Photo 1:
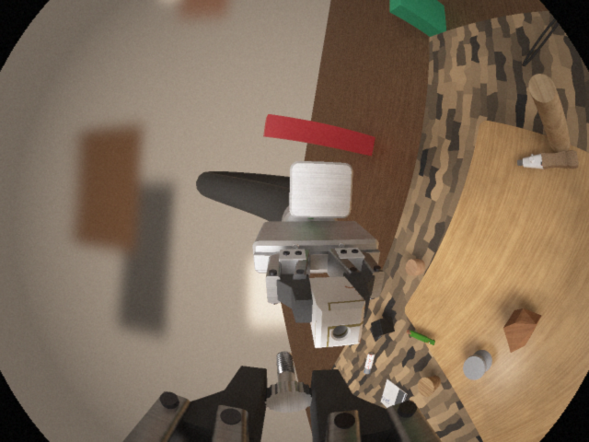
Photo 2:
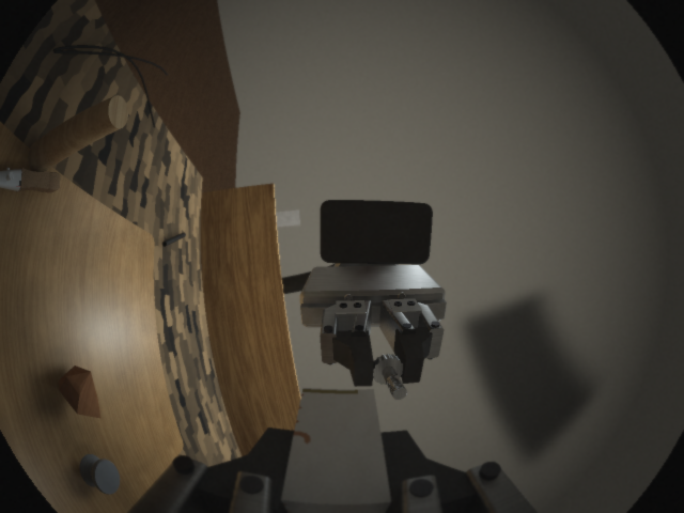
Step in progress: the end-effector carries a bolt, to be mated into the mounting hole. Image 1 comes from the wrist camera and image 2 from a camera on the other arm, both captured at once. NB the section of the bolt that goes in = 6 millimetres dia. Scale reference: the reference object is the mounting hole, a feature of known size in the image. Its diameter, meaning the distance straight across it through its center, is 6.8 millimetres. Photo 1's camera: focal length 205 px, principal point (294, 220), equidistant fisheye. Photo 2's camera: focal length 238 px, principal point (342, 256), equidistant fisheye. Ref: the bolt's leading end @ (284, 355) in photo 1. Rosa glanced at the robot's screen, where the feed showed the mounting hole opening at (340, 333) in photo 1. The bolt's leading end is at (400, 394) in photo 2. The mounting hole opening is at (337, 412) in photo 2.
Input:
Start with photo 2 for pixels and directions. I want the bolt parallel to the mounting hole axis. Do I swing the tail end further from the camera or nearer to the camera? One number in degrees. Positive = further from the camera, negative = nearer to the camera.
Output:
-7
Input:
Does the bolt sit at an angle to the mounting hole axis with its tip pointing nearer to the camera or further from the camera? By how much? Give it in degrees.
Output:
7° nearer
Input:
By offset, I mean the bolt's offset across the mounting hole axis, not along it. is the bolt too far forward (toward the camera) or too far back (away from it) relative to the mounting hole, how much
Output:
too far back, 6.5 mm
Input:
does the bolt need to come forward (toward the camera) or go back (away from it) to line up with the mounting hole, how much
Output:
forward, 6.5 mm
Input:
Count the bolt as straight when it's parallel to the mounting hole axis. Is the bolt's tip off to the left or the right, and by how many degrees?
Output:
The right, 6°
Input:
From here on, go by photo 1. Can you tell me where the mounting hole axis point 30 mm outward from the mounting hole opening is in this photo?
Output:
(361, 382)
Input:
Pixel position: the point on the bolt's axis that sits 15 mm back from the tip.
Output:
(287, 387)
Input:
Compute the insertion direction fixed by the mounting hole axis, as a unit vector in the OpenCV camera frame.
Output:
[-0.02, -0.04, 1.00]
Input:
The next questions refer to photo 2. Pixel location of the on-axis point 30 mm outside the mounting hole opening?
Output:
(338, 360)
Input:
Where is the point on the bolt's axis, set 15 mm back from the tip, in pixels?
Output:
(389, 374)
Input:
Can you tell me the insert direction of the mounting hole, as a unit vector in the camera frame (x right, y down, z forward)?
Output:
[0.00, 0.21, -0.98]
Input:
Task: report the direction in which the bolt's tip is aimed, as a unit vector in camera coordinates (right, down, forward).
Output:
[0.09, 0.08, -0.99]
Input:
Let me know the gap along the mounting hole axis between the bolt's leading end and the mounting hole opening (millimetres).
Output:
10.6
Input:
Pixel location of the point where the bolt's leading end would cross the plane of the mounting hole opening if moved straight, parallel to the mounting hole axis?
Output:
(405, 414)
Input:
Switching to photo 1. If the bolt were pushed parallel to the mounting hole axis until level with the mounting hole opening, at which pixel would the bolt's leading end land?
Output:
(284, 340)
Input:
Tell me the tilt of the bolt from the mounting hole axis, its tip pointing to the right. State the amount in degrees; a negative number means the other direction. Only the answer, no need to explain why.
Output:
-4
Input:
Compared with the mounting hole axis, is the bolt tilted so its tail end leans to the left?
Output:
no
